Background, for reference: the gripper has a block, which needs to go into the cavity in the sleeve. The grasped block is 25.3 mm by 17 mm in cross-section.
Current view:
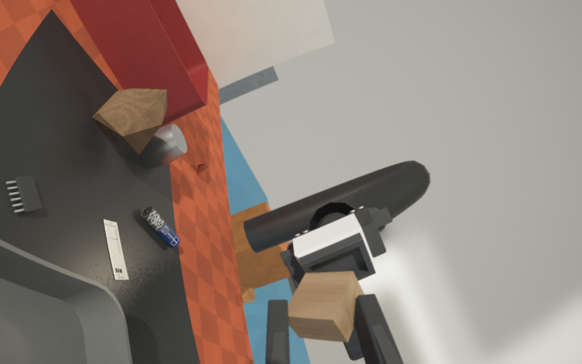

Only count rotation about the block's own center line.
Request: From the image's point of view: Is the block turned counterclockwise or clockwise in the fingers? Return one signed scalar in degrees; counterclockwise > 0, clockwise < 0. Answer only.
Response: 29

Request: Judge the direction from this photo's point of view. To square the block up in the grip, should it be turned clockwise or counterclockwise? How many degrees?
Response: clockwise, 29°

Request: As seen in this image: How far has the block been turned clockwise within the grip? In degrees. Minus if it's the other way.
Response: -29

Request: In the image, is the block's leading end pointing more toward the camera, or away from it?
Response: away
